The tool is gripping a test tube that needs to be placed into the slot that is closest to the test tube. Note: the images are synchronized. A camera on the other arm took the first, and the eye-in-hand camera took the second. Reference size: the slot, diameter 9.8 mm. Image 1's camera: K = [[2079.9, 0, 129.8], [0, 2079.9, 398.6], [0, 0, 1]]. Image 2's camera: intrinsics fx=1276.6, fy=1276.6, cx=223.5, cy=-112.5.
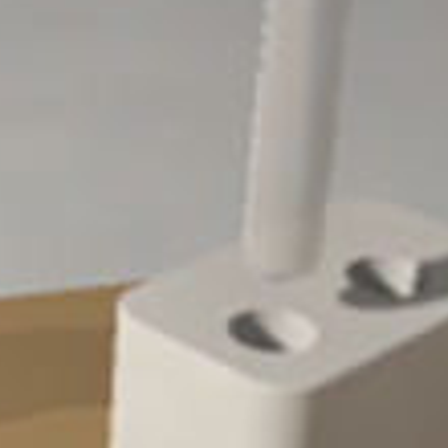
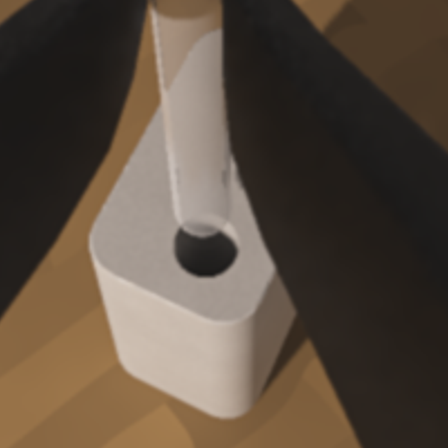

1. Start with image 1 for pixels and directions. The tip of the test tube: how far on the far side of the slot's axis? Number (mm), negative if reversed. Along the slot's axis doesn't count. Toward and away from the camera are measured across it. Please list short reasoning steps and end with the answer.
Image 1: lower end at (280, 277), slot at (272, 330)
Image 2: lower end at (203, 217), slot at (206, 245)
Let g be the gap along the axis, d the offset away from image 1's camera, and s the offset to the right in image 1
s ≈ 0.3 mm
In image 1 it looks 5.6 mm out along the axis: 0.88 g + 0.48 d = 5.6
In image 2 it looks 4.0 mm out along the axis: 0.36 g + 0.92 d + 0.14 s = 4.0
Solving: g = 5.1 mm, d = 2.3 mm
Answer: +2.3
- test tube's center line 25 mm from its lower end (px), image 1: (302, 55)
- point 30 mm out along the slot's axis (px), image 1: (298, 65)
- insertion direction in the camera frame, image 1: [-0.05, 0.86, 0.51]
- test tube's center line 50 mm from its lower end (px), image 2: (192, 47)
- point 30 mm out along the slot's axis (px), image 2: (200, 159)
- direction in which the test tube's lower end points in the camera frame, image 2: [0.01, 0.60, 0.80]
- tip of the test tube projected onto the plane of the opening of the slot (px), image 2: (204, 230)
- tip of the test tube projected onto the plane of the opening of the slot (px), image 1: (275, 320)
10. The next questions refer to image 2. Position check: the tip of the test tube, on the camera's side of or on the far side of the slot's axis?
far side
